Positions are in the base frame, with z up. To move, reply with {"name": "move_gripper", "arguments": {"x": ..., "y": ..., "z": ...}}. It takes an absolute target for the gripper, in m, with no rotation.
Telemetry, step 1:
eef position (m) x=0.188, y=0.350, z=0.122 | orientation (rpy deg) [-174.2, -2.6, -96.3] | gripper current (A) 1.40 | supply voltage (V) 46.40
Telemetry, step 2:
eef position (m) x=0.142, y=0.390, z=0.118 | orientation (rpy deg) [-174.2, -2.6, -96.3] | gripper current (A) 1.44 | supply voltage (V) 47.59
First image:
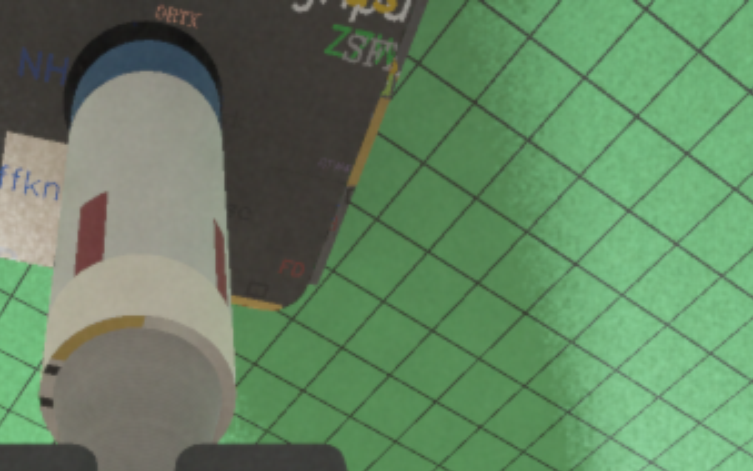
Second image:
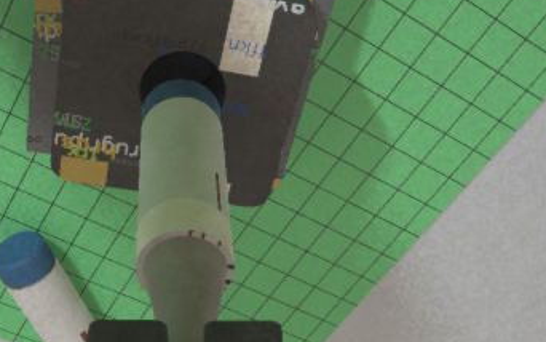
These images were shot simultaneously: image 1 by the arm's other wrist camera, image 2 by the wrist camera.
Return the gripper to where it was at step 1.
{"name": "move_gripper", "arguments": {"x": 0.188, "y": 0.350, "z": 0.122}}
